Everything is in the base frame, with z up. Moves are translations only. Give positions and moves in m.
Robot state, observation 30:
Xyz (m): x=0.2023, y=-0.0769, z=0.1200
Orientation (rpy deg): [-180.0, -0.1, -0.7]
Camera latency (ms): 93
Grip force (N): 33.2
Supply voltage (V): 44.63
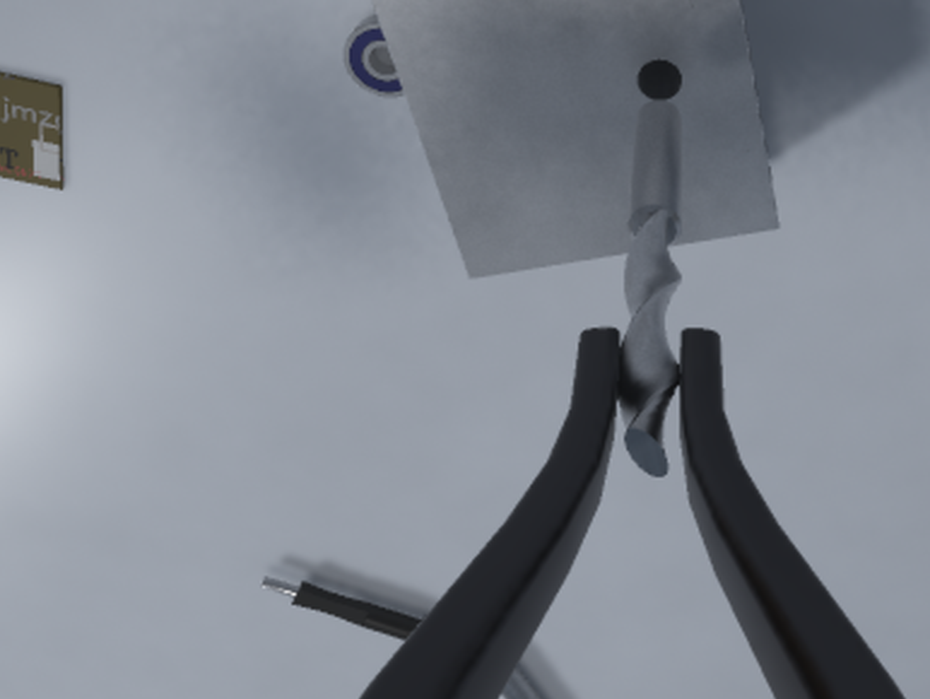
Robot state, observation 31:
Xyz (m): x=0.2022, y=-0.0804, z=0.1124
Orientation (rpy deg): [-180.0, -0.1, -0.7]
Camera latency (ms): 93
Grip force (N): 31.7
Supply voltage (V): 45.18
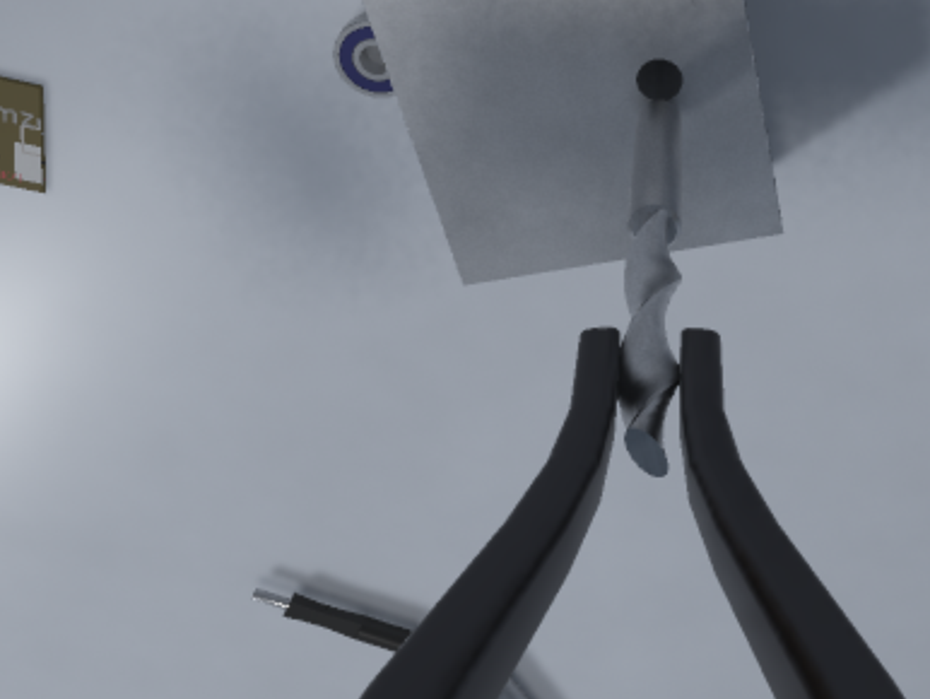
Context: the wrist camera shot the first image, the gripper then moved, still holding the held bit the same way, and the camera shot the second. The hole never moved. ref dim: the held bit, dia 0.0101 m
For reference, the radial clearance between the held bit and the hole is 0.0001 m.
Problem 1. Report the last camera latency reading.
93 ms
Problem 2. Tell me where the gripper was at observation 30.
x=0.2023, y=-0.0769, z=0.1200
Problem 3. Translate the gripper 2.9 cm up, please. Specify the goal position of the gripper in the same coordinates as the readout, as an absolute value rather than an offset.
x=0.2022, y=-0.0804, z=0.1414
